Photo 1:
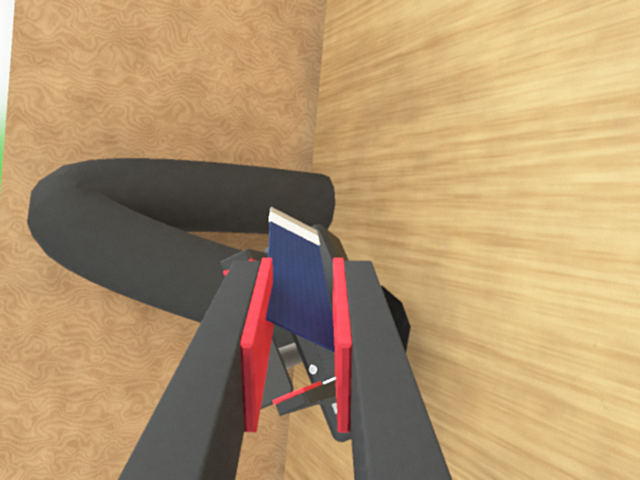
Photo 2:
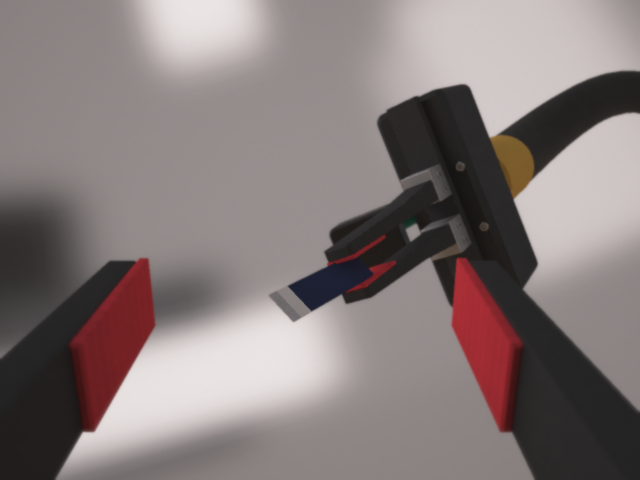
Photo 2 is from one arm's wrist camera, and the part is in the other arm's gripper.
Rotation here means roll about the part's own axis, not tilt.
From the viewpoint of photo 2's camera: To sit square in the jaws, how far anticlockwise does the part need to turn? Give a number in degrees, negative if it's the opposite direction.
-30
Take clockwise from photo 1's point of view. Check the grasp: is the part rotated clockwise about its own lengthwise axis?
yes
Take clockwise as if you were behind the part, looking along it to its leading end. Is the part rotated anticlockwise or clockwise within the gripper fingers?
clockwise
